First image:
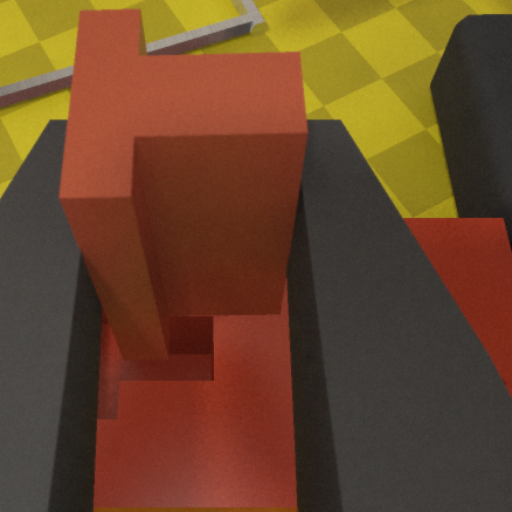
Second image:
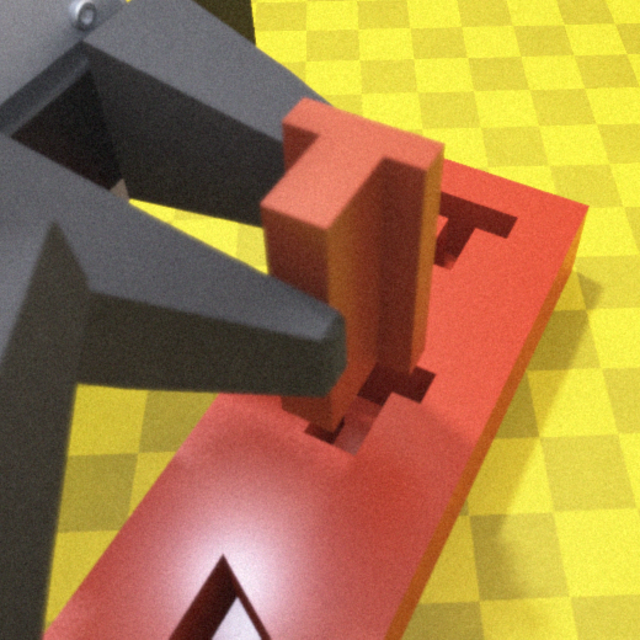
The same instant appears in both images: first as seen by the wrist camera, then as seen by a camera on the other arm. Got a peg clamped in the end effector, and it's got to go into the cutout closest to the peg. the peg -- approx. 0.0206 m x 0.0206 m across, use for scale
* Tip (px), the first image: [202, 284]
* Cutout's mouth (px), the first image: [144, 347]
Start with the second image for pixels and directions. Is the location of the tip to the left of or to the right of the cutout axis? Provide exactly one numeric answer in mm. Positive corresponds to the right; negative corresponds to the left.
-3.0
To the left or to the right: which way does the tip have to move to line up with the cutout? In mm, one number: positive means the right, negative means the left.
3.0
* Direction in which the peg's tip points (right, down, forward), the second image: [-0.02, 0.68, 0.73]
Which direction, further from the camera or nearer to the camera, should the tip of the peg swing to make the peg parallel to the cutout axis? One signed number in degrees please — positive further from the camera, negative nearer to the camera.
2
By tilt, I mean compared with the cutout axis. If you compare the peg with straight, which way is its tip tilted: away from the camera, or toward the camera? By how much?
Toward the camera, 2 degrees
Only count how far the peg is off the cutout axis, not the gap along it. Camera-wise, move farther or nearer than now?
Farther
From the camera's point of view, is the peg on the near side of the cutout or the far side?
The near side.
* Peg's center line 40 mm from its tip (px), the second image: [335, 181]
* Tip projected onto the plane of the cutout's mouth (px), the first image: [201, 337]
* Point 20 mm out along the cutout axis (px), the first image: [135, 300]
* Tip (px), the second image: [339, 371]
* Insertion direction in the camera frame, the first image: [0.00, 0.53, 0.85]
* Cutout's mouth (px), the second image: [357, 396]
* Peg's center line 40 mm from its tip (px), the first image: [187, 111]
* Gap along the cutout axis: 21.2 mm
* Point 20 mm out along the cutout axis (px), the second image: [356, 331]
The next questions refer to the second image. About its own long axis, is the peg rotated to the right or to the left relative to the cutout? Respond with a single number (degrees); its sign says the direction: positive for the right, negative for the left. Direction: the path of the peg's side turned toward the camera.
0
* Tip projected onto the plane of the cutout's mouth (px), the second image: [342, 439]
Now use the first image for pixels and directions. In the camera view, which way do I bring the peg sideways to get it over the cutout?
To the left
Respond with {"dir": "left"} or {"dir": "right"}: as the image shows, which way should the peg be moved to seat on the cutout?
{"dir": "left"}
